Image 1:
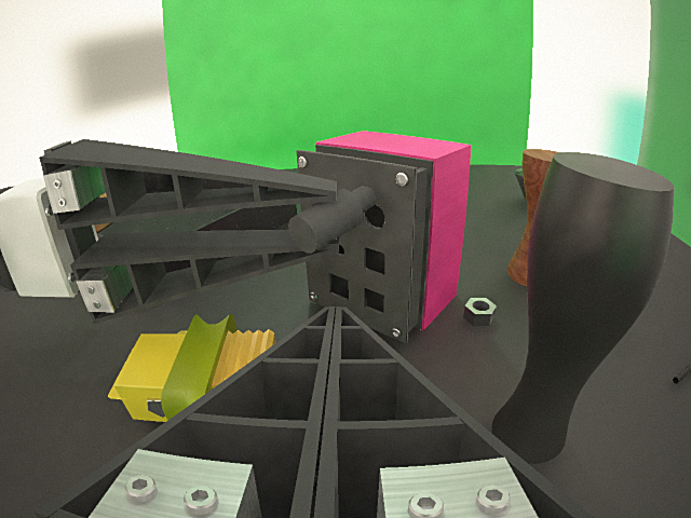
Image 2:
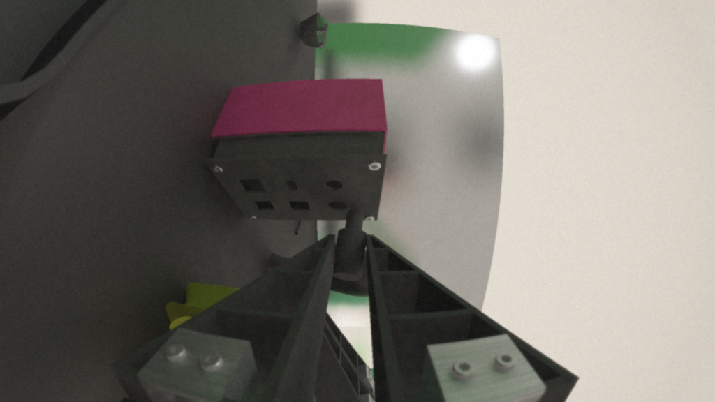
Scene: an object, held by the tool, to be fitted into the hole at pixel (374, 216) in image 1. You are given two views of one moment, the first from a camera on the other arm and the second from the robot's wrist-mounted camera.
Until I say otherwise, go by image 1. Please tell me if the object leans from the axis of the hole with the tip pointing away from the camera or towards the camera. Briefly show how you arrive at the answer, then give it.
Tip at (368, 195)
30 mm back along its center line: (320, 224)
If it were straight, that would be at (322, 216)
The difference has a component of 5.2 px away from the camera
At about 1.77 px/mm, that's 5.2 / 1.77 = 2.9 mm
Its back end leans asin(2.9 / 30) = 6° that way, so its tip points towards the camera
Answer: towards
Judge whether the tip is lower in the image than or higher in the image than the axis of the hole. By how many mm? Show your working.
Tip at (368, 195), hole at (374, 216)
Gap along the axis ≈ 3.9 mm
Pushed straight in, it lands at (374, 192)
Its miss has a component of 21.5 px up in the image
Scale that way ≈ 2.24 px/mm
Offset = 21.5 / 2.24 = 9.6 mm
Answer: higher, 9.6 mm
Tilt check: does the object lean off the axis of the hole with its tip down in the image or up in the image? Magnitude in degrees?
up, 4°
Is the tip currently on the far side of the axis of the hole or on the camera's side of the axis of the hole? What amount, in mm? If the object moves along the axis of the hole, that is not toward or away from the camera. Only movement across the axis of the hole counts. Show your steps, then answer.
Image 1: tip at (368, 195), hole at (374, 216)
Image 2: tip at (355, 212), hole at (336, 206)
Let g be the gap along the axis, d the offset away from image 1's camera, and s the offset downward in image 1
s ≈ -9.6 mm
In image 1 it looks -2.4 mm out along the axis: 0.65 g + 0.76 d + 0.03 s = -2.4
In image 2 it looks 3.0 mm out along the axis: 0.88 g - 0.37 d + 0.28 s = 3.0
Solving: g = 3.9 mm, d = -6.1 mm
Answer: camera's side, 6.1 mm
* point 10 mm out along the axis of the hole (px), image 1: (360, 223)
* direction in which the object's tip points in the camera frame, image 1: [0.65, -0.47, 0.59]
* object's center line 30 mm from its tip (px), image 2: (349, 259)
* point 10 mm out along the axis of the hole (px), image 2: (336, 221)
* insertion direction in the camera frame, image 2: [0.00, -0.87, 0.48]
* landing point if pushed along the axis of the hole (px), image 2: (355, 206)
